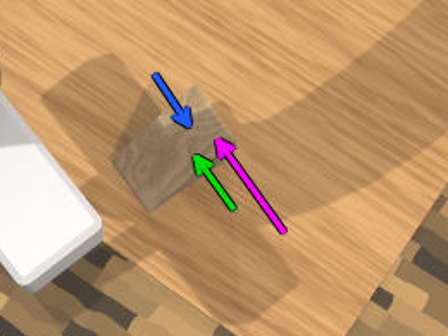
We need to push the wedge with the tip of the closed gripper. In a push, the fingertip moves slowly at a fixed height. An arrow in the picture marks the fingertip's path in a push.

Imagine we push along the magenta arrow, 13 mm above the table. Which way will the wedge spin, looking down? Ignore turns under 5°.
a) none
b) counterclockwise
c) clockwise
b
